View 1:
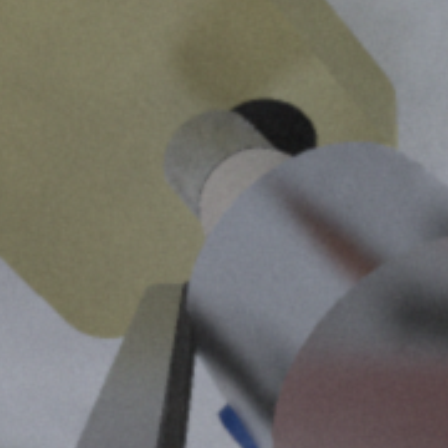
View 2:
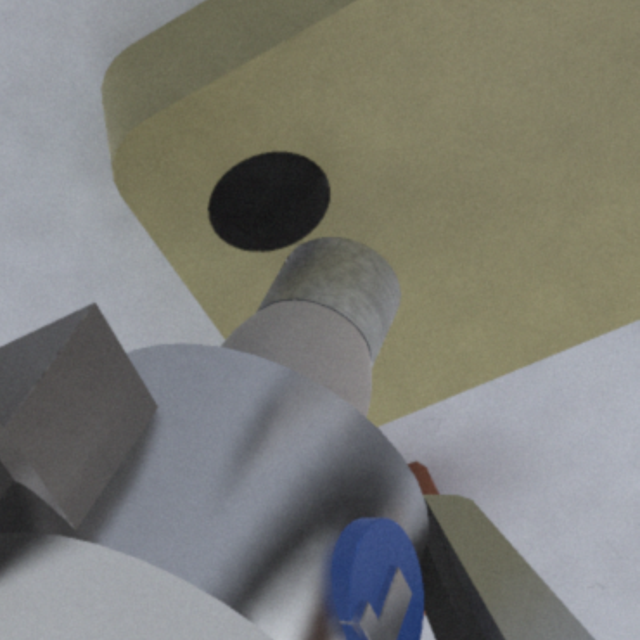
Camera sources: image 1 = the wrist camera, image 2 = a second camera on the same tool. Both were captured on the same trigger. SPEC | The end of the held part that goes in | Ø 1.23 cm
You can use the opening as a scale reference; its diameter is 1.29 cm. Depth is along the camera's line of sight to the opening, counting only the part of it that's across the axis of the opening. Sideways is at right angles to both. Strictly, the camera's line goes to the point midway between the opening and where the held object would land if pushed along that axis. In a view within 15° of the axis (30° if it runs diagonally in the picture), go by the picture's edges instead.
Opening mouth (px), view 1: [266, 140]
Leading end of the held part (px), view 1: [207, 153]
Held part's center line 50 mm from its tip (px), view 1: [424, 383]
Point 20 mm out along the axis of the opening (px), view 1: [258, 239]
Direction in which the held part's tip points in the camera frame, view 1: [-0.50, -0.40, 0.77]
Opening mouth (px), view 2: [268, 203]
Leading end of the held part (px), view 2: [341, 282]
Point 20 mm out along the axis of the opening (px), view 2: [309, 327]
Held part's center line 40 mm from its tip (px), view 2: [191, 580]
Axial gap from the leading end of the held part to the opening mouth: 8 mm
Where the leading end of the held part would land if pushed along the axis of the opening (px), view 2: [323, 234]
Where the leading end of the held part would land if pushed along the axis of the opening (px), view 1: [213, 114]
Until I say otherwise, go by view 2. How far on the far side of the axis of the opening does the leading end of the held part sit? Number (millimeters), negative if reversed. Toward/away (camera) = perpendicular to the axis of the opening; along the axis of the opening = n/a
6
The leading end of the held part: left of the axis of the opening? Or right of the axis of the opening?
Right
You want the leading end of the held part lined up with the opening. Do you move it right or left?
Left
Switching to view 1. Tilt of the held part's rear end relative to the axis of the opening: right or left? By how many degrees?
Right, 29°
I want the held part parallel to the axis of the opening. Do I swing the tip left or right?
Right
